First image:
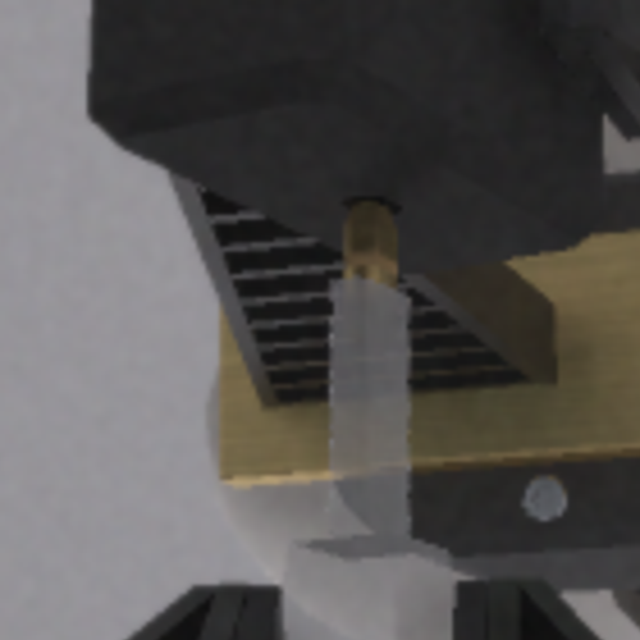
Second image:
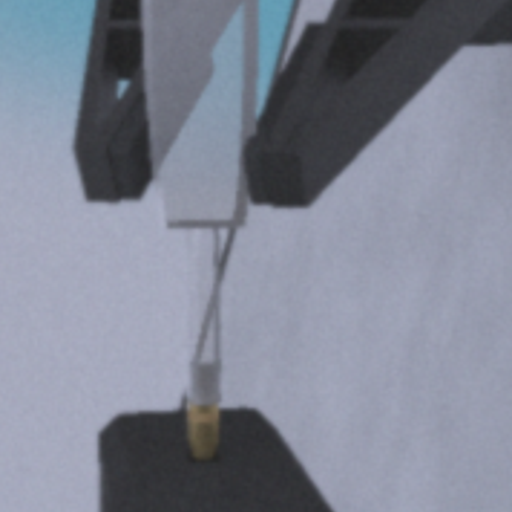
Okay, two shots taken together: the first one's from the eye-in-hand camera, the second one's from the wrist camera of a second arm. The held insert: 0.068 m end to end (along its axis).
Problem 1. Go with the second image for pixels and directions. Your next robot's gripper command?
It's lined up and straight, so guide it straight in.
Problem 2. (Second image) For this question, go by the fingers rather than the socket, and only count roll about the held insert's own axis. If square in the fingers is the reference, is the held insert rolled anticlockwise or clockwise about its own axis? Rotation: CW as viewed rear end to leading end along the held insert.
anticlockwise
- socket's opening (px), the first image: (372, 206)
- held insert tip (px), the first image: (371, 208)
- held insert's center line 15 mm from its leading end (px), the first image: (370, 425)
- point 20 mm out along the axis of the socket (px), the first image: (372, 499)
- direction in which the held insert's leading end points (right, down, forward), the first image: [-0.01, -0.94, 0.34]
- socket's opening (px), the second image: (203, 456)
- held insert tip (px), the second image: (203, 454)
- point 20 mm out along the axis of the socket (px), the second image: (201, 256)
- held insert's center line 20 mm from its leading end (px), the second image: (201, 254)
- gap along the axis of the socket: 0.2 mm
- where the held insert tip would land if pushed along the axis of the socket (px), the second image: (203, 456)
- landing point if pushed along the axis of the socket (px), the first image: (371, 205)
